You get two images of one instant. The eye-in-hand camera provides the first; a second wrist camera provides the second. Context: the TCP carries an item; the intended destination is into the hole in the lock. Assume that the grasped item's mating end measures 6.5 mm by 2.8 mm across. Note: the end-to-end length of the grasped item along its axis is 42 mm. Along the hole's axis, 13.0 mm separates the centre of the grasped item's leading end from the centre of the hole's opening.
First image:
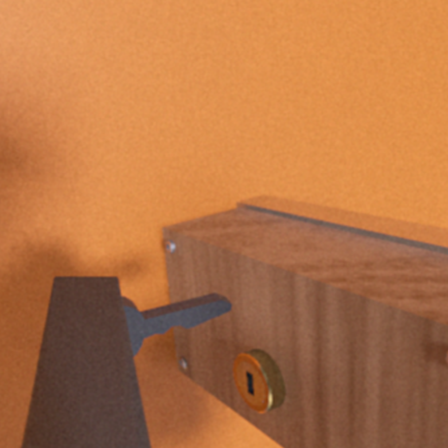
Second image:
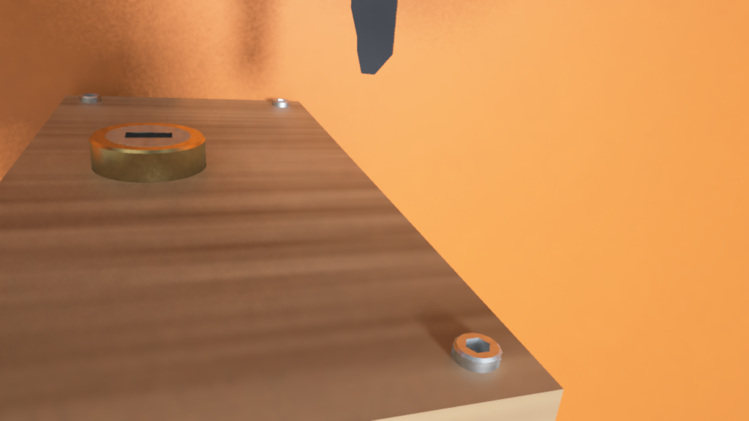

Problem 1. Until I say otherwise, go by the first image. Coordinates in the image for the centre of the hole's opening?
(250, 383)

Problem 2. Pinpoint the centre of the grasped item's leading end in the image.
(228, 303)

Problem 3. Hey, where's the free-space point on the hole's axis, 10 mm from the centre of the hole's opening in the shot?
(219, 394)

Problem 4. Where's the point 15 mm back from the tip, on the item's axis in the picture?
(168, 319)

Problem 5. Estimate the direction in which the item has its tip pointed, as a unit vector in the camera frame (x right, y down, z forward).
[0.94, -0.23, 0.24]

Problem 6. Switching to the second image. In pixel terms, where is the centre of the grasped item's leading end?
(368, 73)

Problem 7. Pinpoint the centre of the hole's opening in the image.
(149, 135)

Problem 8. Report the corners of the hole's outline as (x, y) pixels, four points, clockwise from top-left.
(125, 132), (172, 132), (172, 138), (124, 137)

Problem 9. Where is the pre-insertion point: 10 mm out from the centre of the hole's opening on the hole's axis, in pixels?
(145, 70)

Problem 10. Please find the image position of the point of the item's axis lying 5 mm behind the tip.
(371, 38)

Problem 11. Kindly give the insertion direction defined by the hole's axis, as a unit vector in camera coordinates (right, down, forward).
[-0.09, 0.92, 0.37]

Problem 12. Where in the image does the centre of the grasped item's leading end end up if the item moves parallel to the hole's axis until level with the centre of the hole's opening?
(361, 158)

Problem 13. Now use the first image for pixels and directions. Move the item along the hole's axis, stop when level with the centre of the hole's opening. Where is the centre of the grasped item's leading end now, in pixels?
(275, 289)

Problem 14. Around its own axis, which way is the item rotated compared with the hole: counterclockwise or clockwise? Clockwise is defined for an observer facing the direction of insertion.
Clockwise

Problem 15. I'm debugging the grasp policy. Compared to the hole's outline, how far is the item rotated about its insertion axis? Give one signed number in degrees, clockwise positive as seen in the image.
23°

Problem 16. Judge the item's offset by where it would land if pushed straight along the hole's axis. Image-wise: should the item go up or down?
Down

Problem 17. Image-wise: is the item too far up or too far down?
Too far up

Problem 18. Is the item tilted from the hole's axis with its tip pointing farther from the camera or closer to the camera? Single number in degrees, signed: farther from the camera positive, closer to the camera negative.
-3

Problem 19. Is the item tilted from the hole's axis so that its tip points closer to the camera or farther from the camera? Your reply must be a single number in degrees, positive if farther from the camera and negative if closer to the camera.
-3

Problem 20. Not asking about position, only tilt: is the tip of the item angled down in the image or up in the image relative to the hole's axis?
Down

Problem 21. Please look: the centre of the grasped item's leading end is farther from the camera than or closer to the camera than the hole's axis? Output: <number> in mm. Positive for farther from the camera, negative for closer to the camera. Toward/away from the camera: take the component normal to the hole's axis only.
-27

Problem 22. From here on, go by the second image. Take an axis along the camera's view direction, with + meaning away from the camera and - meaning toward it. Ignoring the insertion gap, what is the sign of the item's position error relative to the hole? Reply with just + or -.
-

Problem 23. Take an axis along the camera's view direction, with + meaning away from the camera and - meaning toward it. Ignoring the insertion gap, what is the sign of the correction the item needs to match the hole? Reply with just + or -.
+

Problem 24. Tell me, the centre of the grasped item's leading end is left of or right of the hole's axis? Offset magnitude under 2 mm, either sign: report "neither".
Right

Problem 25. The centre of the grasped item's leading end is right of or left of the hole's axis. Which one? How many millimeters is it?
32 mm right
